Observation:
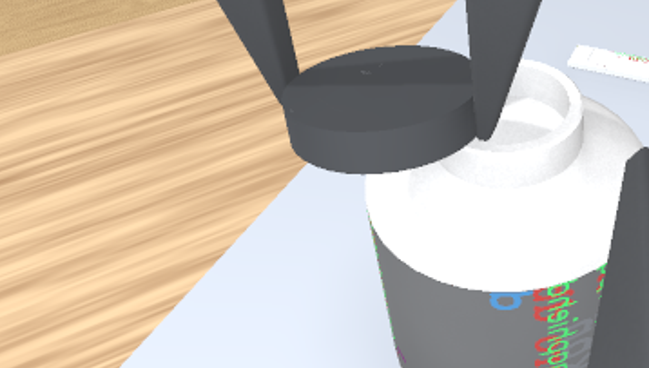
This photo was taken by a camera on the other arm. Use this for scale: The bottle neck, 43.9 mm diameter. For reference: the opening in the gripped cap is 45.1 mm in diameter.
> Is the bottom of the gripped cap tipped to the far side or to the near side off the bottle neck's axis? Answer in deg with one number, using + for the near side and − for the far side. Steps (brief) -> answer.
Bottom at (389, 124)
10 mm back along its center line: (383, 89)
If it were straight, that would be at (383, 93)
The difference has a component of 5.1 px to the far side
At about 2.43 px/mm, that's 5.1 / 2.43 = 2.1 mm
Its top leans asin(2.1 / 10) = 12° that way, so its bottom points to the near side
Answer: 12

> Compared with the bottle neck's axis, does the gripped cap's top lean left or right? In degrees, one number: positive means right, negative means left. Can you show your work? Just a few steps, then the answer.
Bottom at (389, 124)
10 mm back along its center line: (383, 89)
If it were straight, that would be at (383, 93)
The difference has a component of 0.4 px left
At about 4.04 px/mm, that's 0.4 / 4.04 = 0.1 mm
Its top leans asin(0.1 / 10) = 1° that way, so its bottom points right
Answer: -1

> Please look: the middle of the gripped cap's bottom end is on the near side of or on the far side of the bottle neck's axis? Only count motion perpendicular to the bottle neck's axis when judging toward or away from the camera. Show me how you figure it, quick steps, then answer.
Bottom at (389, 124), bottle neck at (505, 102)
Gap along the axis ≈ 8.6 mm
Pushed straight on, it lands at (393, 149)
Its miss has a component of 35.9 px to the near side
Scale that way ≈ 2.35 px/mm
Offset = 35.9 / 2.35 = 15.3 mm
Answer: near side

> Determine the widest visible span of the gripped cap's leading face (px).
196 px

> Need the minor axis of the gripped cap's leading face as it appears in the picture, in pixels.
88 px

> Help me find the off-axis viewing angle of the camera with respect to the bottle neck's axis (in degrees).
51 degrees

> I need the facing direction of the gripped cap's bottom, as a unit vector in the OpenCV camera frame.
[0.05, 0.87, 0.49]

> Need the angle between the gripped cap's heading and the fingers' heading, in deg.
12 degrees
